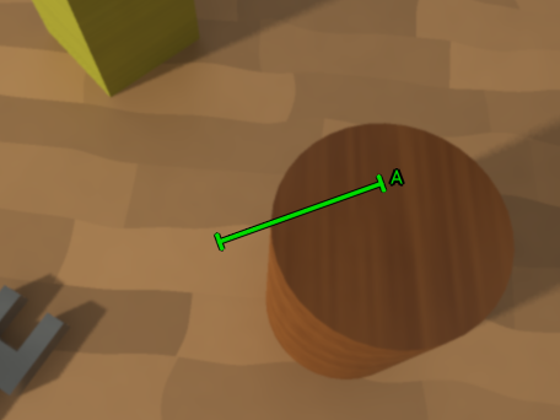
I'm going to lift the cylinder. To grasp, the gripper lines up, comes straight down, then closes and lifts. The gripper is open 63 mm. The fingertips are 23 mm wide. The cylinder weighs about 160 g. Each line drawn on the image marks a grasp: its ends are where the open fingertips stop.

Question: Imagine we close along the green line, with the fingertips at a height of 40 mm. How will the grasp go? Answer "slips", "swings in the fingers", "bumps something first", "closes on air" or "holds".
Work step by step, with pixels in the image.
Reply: Open fingertips: (219, 241) and (381, 183)
Way in: a finger hits the cylinder at (435, 149).
Answer: bumps something first
